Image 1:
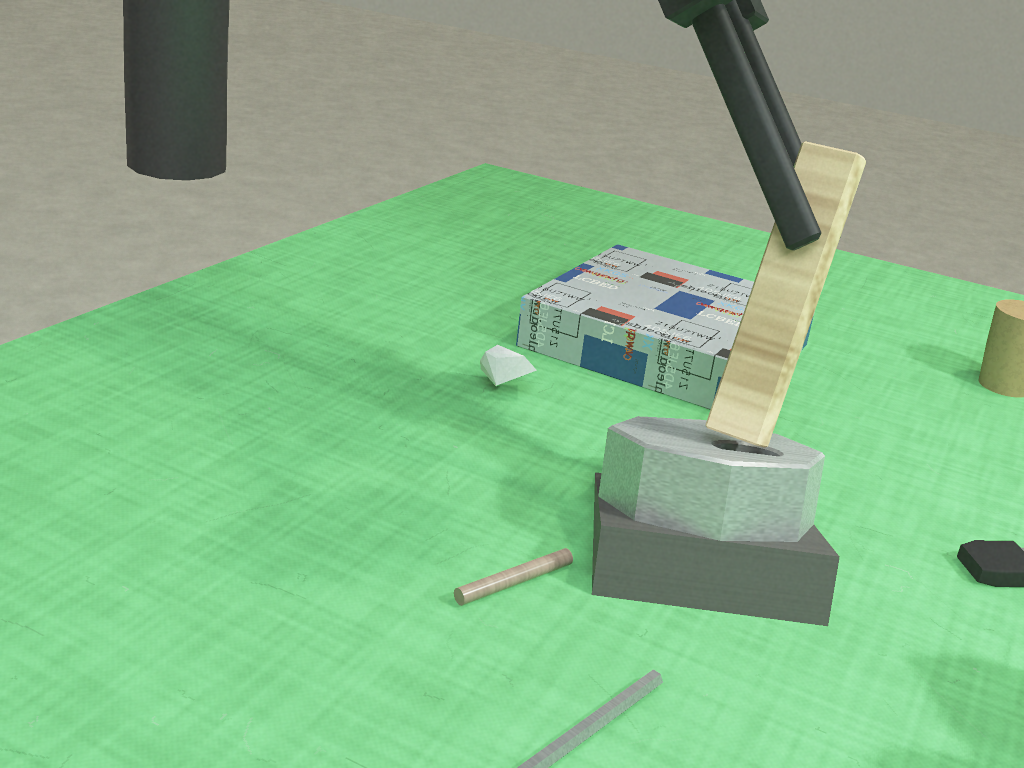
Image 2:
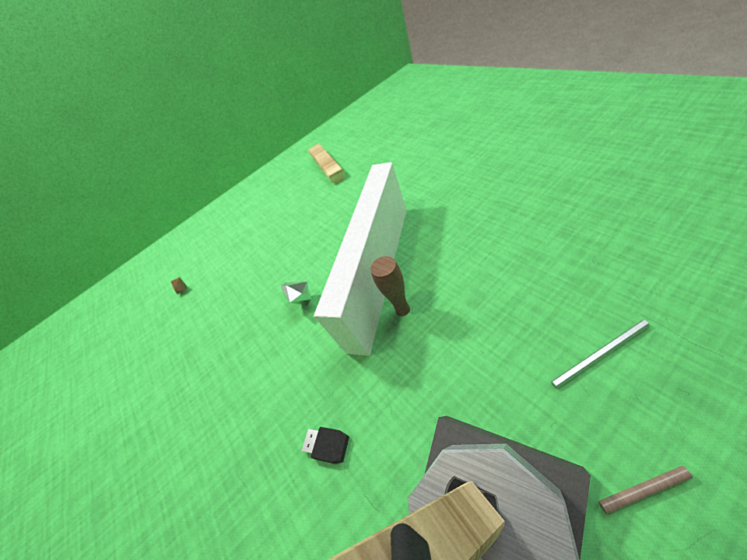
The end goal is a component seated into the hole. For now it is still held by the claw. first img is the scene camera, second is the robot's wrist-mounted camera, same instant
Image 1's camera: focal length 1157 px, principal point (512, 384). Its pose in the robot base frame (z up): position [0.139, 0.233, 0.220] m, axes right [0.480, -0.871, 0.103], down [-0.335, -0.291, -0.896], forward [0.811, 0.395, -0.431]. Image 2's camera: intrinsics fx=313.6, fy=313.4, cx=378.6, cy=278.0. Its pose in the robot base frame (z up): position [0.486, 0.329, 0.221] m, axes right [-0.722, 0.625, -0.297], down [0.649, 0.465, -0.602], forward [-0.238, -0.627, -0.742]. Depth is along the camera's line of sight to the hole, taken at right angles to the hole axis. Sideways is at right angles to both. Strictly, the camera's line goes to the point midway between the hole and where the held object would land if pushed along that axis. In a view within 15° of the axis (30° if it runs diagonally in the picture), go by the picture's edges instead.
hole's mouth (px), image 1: (747, 448)
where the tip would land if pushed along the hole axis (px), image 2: (480, 508)
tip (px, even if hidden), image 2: (479, 509)
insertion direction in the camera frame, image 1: [-0.12, 0.98, 0.15]
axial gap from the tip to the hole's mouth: 3.2 mm
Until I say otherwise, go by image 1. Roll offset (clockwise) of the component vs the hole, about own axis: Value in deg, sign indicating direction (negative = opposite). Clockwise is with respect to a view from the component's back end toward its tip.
27
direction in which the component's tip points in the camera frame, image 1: [-0.31, 0.95, 0.07]
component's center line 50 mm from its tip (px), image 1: (784, 296)
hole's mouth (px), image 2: (470, 502)
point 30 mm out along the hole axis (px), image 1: (760, 361)
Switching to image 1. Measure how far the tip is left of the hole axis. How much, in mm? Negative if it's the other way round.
4.3
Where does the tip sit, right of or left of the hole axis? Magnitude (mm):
left, 4.3 mm
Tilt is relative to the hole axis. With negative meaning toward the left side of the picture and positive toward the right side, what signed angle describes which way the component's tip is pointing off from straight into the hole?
-10°
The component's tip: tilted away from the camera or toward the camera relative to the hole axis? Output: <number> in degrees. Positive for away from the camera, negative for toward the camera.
-7
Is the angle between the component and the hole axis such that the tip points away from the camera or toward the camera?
toward
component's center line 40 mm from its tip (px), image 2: (440, 541)
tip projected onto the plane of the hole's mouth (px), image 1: (734, 446)
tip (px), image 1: (735, 437)
